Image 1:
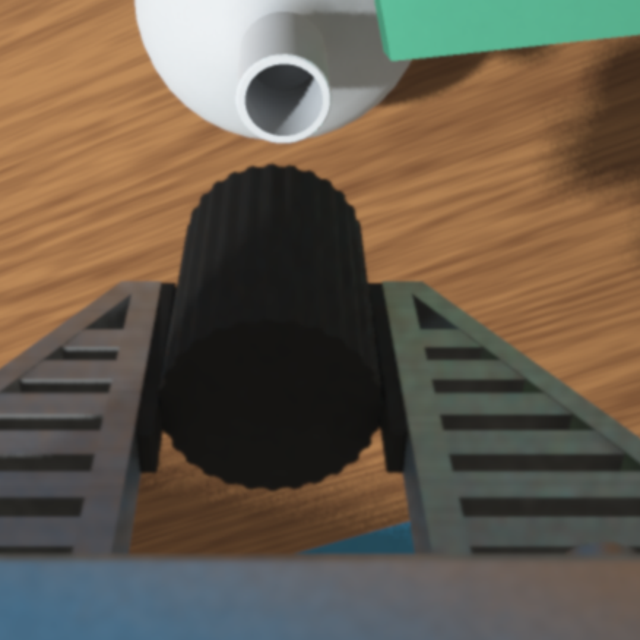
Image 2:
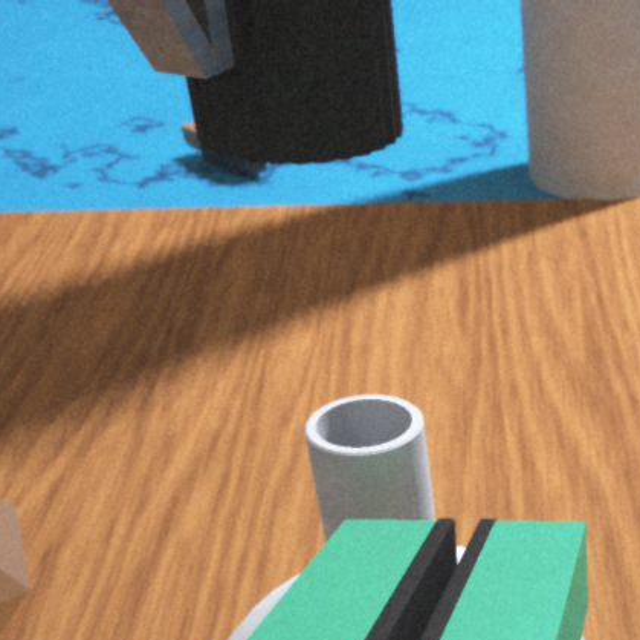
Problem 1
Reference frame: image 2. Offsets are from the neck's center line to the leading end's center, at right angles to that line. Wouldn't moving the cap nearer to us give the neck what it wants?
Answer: Yes
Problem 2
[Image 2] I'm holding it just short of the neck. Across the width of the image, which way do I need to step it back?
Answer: To the right.
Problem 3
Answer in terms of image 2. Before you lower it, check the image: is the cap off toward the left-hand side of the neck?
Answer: Yes
